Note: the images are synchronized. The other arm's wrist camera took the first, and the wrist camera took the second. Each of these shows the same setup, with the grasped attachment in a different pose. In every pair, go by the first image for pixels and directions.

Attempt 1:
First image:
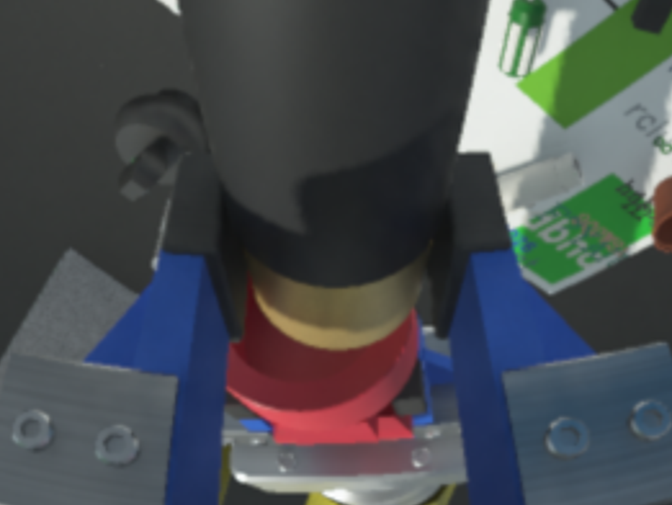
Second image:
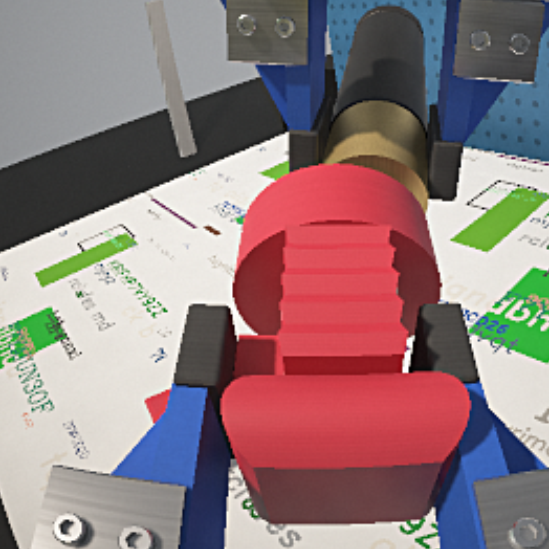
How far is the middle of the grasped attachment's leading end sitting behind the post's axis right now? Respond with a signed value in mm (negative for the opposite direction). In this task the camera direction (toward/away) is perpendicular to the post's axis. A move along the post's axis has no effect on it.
-0.4
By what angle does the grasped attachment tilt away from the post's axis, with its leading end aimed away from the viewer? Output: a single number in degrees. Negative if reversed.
1
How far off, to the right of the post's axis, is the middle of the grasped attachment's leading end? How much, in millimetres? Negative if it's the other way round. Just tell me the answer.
-6.2

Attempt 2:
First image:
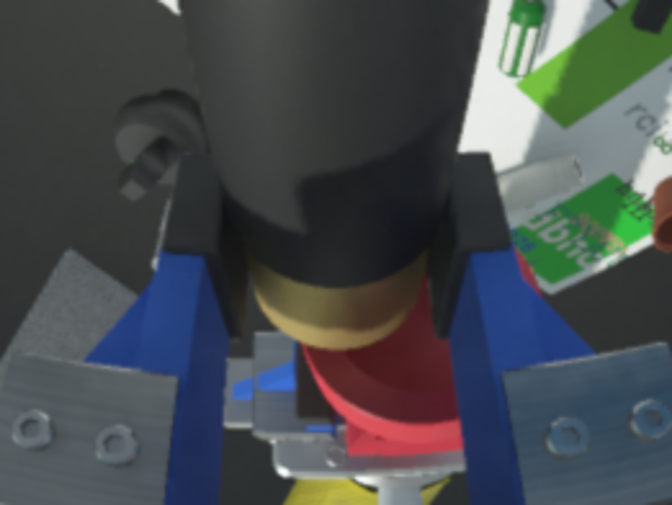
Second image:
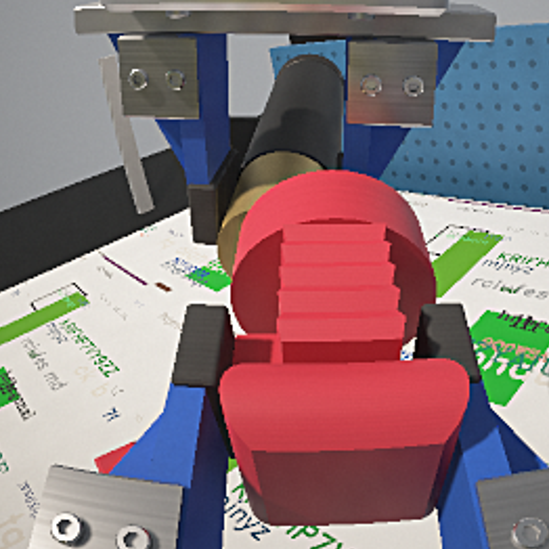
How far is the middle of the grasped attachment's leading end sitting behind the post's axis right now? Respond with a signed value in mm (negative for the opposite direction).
-3.5
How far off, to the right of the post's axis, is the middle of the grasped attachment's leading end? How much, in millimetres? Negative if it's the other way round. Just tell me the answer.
13.1

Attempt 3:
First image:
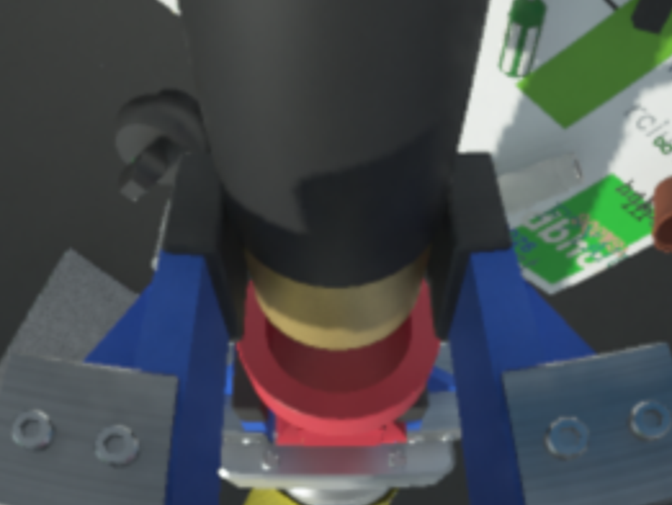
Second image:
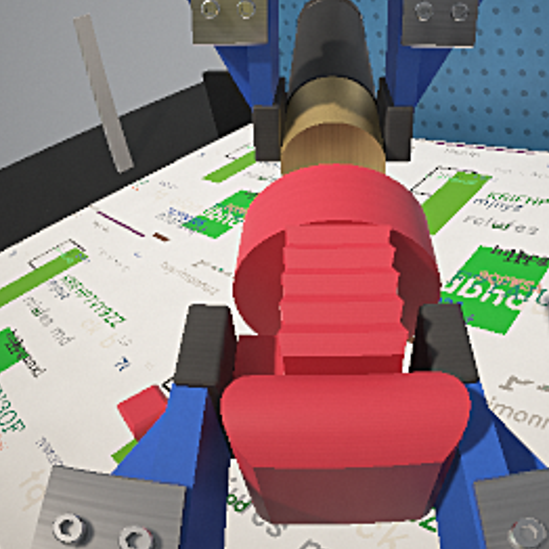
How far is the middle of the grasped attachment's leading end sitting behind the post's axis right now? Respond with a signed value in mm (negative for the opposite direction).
0.0
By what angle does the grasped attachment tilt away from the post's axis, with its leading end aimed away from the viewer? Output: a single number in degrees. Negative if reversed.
0
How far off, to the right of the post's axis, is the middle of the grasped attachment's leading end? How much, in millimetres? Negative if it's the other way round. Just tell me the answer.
0.0
